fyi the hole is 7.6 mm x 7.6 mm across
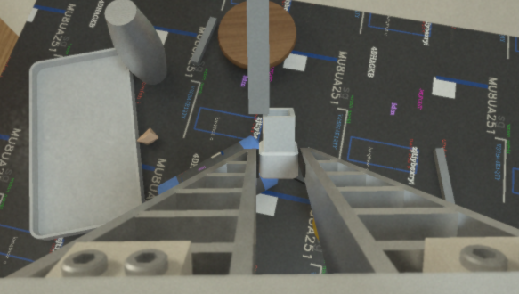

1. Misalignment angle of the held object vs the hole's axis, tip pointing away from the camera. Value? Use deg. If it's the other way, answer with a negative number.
0

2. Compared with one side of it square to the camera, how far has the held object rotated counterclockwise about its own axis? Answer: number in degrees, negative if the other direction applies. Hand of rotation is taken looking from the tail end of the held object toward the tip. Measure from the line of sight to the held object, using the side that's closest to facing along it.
-1

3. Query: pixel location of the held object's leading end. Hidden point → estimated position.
(259, 110)

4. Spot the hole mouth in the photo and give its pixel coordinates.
(278, 112)

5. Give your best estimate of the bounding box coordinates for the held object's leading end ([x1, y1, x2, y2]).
[248, 108, 269, 114]

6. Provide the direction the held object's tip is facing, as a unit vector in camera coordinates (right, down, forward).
[0.01, 0.94, 0.34]

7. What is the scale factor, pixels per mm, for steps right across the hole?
2.7

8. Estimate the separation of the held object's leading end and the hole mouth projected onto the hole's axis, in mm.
0.7 mm

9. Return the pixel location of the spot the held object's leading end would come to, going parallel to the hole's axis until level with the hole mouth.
(259, 112)

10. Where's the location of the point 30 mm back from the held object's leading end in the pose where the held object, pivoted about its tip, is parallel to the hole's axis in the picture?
(258, 28)
